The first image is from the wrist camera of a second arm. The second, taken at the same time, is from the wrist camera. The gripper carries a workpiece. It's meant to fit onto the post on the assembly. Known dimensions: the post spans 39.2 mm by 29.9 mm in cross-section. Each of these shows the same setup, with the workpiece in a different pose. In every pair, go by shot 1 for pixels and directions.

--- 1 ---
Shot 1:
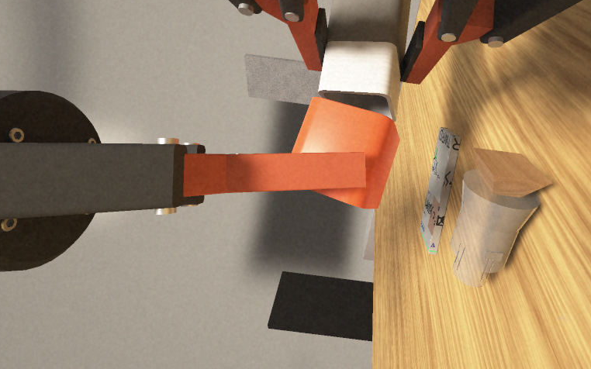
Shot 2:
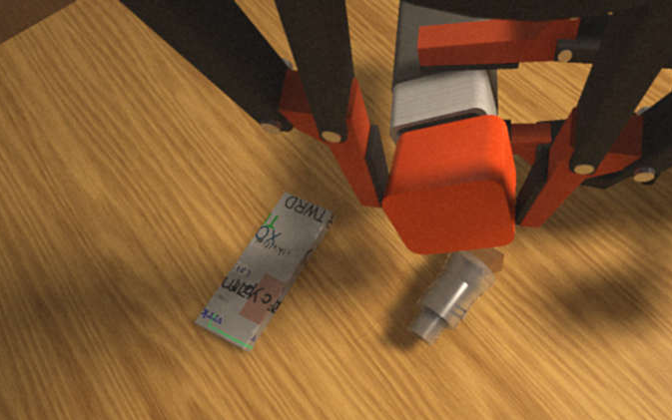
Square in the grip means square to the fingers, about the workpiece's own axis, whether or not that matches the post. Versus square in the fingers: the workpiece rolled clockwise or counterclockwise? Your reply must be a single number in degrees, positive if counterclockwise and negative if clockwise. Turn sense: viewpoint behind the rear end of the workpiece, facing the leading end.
21.7
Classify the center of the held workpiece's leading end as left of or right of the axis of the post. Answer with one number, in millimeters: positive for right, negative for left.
0.6
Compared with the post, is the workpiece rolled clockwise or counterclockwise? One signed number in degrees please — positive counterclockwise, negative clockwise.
0.3
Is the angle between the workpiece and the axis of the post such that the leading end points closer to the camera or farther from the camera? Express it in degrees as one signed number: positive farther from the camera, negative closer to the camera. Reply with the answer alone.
-3.6
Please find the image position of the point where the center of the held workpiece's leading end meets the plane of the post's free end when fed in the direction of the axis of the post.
[362, 104]

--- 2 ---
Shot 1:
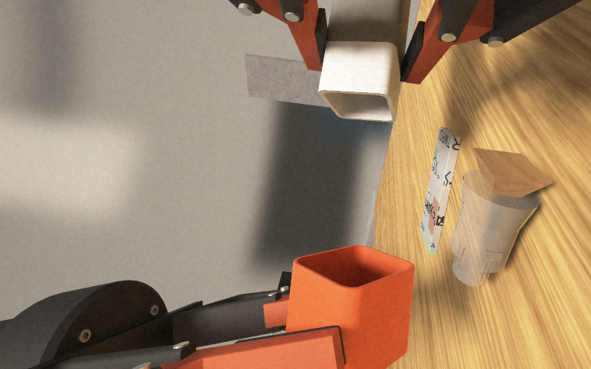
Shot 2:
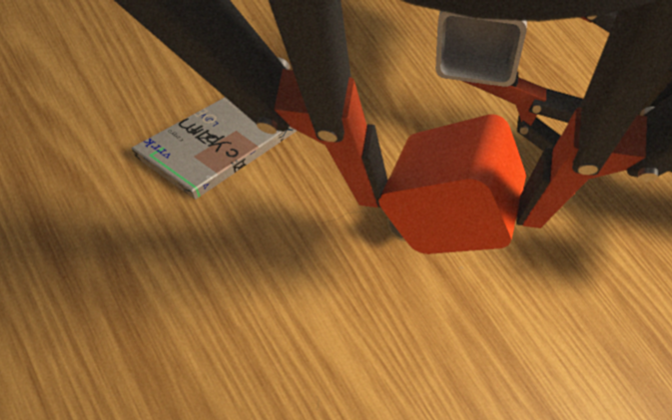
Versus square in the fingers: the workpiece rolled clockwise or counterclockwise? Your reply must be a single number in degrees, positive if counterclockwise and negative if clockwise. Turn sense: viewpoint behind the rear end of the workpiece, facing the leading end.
29.4
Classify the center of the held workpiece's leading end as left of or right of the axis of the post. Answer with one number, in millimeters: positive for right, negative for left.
7.0
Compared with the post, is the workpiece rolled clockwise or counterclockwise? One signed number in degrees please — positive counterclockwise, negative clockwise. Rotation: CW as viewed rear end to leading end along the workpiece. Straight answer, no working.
29.4
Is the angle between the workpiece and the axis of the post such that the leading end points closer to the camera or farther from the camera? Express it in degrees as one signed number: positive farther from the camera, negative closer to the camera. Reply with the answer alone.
-8.8
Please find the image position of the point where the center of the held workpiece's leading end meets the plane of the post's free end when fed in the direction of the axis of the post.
[376, 109]
